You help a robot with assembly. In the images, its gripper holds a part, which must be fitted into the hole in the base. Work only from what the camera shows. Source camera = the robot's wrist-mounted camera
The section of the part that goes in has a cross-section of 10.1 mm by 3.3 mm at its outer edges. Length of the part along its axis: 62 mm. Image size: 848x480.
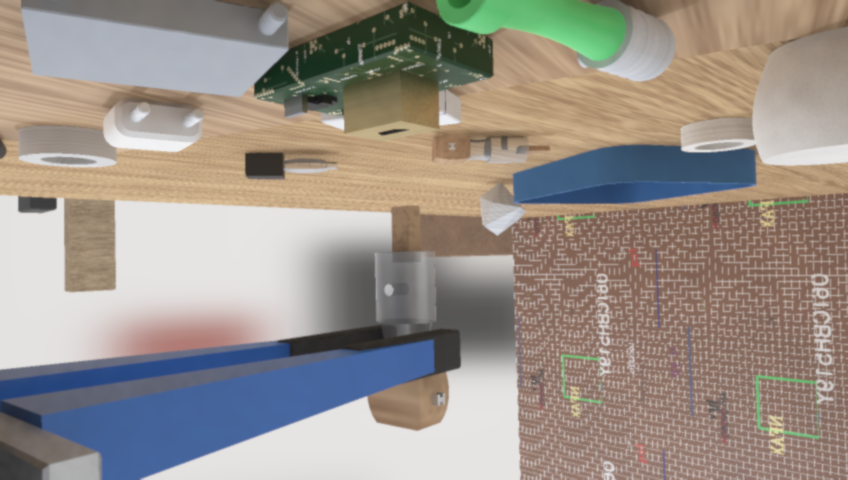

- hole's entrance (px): (391, 131)
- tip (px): (403, 206)
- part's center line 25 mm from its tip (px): (405, 292)
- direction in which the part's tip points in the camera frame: [-0.03, -1.00, 0.03]
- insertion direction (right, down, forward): [-0.03, -1.00, 0.03]
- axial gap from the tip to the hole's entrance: 22.6 mm
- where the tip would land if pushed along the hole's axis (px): (401, 129)

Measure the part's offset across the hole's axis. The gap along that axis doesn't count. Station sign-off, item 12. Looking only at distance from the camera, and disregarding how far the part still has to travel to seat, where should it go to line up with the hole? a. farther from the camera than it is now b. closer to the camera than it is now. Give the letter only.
a

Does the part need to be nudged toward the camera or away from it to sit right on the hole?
Away from it
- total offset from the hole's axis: 4.1 mm
